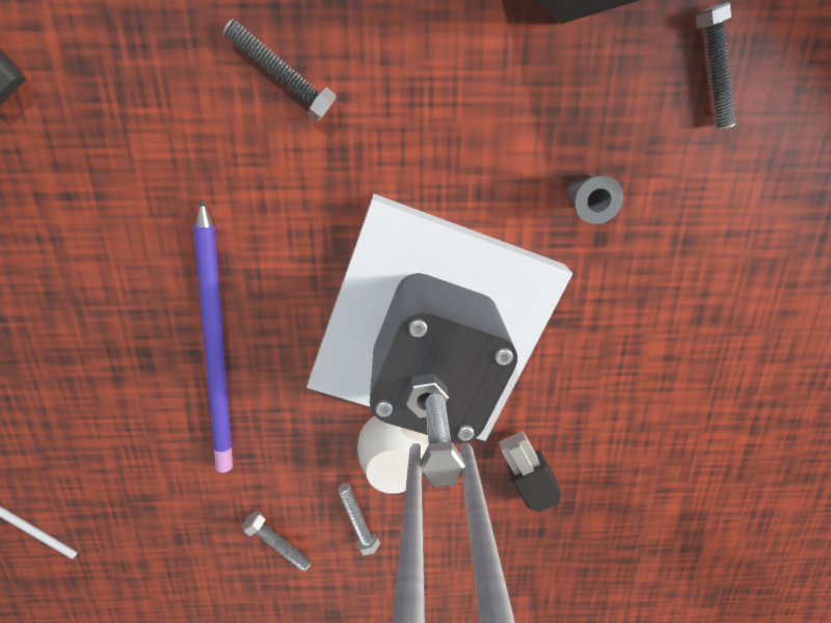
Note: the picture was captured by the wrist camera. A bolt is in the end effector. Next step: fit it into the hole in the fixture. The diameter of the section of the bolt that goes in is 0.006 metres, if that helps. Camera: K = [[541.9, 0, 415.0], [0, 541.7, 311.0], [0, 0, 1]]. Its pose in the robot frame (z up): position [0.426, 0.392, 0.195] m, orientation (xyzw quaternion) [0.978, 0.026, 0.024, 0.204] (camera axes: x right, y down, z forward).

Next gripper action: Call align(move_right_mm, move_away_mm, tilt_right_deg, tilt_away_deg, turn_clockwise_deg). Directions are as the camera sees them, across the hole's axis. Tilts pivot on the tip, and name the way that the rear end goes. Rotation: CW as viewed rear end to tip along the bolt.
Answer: align(-2.5, 2.3, 1, 9, 0)
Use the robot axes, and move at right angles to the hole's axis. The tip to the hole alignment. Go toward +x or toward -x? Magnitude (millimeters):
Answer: -x, 2.1 mm
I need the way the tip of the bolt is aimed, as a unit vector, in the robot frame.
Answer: [0.04, -0.15, -0.99]
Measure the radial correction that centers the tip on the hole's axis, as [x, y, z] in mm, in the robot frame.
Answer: [-2.1, -2.7, 0.0]
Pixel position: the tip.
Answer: [435, 402]
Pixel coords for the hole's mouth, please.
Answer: [426, 401]
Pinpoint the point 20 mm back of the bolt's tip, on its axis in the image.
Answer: [438, 434]
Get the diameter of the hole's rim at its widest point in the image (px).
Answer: 21 px
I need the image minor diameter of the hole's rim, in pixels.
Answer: 18 px
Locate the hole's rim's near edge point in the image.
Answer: [425, 392]
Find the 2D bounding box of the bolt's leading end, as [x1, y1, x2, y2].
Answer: [425, 393, 445, 411]
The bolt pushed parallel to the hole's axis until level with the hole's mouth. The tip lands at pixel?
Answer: [434, 394]
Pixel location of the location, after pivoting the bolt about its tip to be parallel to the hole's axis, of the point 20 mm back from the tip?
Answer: [440, 444]
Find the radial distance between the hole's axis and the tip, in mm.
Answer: 3.4 mm
